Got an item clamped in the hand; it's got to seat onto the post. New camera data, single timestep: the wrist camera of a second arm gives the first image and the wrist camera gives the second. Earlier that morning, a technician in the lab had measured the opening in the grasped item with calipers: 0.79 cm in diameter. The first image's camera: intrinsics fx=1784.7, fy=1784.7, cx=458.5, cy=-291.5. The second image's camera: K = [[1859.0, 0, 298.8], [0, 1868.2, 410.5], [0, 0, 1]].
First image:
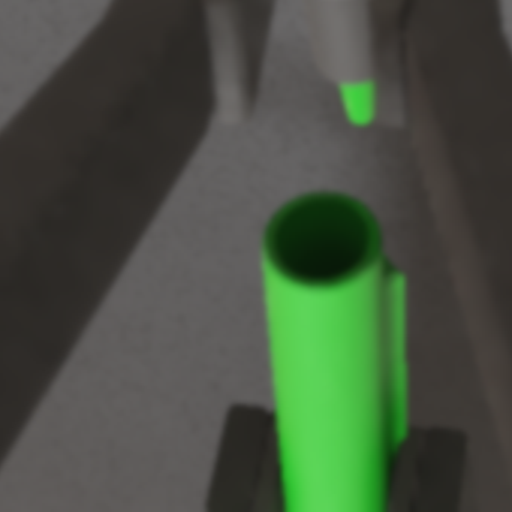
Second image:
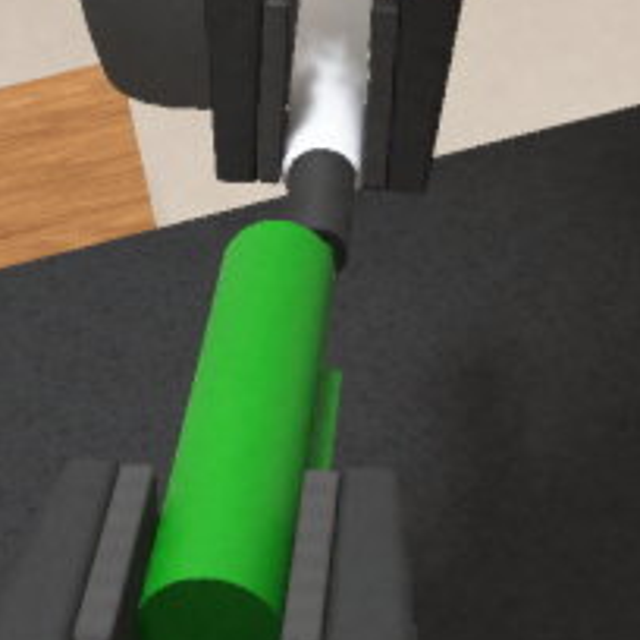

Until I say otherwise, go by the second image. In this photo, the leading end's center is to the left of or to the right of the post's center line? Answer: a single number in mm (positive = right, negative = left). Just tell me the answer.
-3.2
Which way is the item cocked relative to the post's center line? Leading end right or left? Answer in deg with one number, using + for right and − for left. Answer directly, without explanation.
2
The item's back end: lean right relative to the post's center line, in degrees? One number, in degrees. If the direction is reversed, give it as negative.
-2
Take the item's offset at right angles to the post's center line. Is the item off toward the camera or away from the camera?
toward the camera
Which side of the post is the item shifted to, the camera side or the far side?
The camera side, 8.5 mm.
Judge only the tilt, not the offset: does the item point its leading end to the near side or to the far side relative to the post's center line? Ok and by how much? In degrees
Far side, 7°
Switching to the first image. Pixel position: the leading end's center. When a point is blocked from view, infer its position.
[322, 238]
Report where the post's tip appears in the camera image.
[361, 112]
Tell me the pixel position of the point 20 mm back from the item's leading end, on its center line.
[329, 371]
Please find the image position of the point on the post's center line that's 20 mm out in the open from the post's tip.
[376, 231]
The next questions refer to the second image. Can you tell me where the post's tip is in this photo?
[310, 311]
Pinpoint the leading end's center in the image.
[279, 269]
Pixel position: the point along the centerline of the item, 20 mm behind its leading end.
[254, 396]
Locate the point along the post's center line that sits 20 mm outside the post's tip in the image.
[299, 457]
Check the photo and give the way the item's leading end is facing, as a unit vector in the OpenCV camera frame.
[0.09, -0.56, 0.82]
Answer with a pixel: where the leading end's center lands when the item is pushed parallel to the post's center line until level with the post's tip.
[282, 233]
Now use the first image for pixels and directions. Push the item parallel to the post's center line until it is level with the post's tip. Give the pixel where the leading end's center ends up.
[316, 205]
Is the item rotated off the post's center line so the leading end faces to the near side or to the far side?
Far side
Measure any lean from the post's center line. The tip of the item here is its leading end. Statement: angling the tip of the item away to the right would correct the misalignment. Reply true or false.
false
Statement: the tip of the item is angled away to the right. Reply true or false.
true
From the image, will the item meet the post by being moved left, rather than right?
No
